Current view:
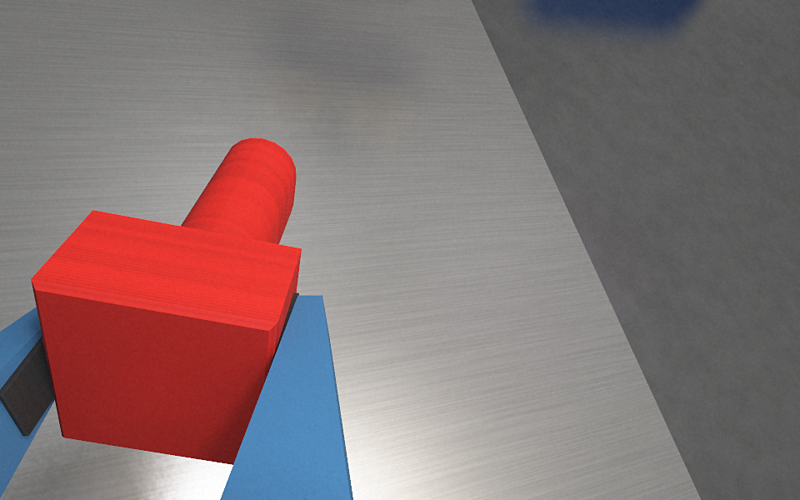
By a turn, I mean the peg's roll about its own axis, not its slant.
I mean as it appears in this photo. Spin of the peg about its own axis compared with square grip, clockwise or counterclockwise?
clockwise
